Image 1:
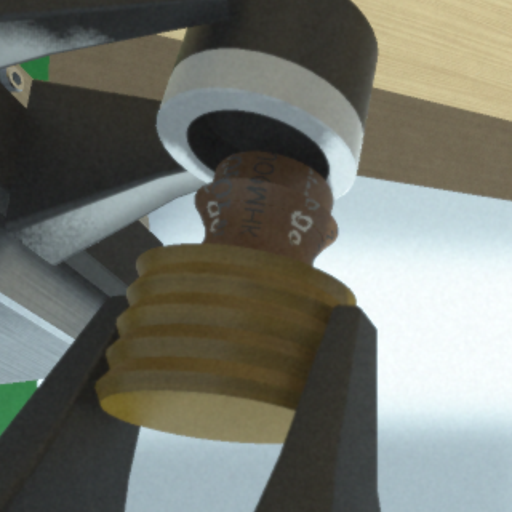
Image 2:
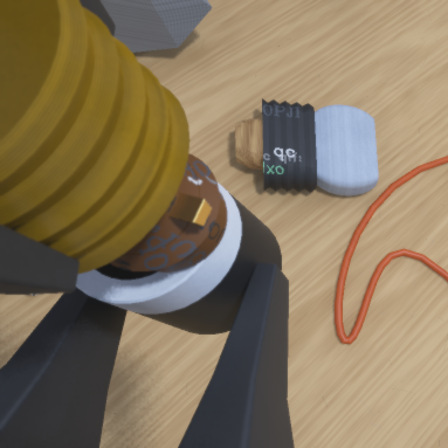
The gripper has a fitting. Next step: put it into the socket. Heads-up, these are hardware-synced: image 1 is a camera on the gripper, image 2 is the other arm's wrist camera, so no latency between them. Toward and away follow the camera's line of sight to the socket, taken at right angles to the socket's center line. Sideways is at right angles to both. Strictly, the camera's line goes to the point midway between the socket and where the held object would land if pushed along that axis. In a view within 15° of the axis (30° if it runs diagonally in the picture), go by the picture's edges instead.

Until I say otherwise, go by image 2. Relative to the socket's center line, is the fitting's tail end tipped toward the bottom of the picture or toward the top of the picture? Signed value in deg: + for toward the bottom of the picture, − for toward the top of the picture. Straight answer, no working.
0.5
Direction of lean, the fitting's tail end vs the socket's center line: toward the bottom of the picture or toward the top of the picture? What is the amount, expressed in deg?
0.5° down
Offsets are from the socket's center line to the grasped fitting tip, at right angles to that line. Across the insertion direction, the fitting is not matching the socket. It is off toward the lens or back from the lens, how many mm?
Toward the lens, 6.7 mm.
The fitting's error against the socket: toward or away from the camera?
Toward
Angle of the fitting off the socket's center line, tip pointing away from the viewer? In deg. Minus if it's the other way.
0.6
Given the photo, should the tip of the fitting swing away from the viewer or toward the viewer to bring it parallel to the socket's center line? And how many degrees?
0.6° toward
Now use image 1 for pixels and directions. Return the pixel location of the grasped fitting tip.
(277,184)
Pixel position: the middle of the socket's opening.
(260,155)
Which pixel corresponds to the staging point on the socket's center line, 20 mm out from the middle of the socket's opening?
(233,259)
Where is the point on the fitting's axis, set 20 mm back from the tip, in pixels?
(252,285)
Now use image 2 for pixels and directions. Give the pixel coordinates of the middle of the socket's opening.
(138,223)
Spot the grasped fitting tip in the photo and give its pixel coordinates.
(178,224)
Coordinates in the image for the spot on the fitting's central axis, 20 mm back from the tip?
(98,172)
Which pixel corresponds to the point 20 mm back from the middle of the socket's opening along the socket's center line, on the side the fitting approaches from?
(49,170)
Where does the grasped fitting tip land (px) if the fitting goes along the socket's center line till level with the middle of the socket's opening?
(179,224)
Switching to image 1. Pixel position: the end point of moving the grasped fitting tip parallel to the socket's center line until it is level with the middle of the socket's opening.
(277,183)
